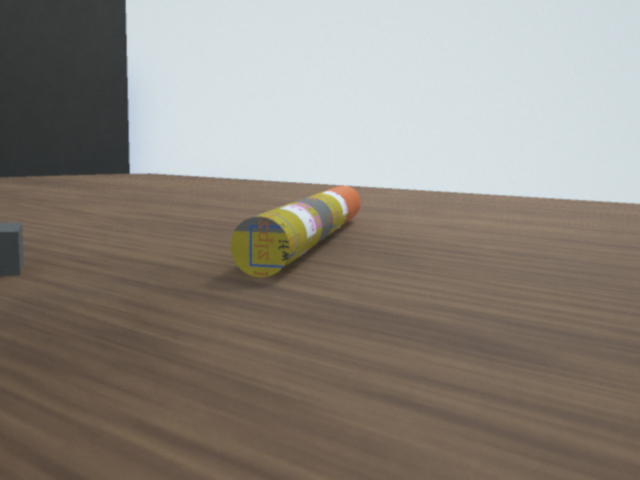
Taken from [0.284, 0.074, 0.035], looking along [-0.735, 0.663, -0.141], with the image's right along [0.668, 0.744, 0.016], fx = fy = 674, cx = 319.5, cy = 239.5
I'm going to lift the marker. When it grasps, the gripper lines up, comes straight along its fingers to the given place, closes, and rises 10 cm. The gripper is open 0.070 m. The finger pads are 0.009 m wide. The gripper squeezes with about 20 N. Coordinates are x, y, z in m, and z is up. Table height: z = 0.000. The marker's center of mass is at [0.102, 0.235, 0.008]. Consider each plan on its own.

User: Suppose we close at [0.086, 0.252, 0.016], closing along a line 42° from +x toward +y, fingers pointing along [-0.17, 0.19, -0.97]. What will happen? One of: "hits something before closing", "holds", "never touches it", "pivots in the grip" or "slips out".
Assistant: slips out

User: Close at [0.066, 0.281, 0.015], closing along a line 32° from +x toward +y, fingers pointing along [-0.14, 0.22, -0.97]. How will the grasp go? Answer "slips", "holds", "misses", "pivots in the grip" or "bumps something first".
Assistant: slips

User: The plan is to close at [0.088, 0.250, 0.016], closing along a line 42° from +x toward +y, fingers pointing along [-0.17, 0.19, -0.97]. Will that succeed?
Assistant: No

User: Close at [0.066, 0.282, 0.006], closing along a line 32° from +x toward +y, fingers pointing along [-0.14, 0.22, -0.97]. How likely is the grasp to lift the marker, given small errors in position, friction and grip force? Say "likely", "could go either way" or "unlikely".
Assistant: likely

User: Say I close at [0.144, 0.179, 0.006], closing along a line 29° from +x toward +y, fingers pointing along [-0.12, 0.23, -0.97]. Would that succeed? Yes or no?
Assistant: Yes

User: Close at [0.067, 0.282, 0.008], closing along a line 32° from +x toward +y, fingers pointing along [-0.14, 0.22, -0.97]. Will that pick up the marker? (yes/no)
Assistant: yes

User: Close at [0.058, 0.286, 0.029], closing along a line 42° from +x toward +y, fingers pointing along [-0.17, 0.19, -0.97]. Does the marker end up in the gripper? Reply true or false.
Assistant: false

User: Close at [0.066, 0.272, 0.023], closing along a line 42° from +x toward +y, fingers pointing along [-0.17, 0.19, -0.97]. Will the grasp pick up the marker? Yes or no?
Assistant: No
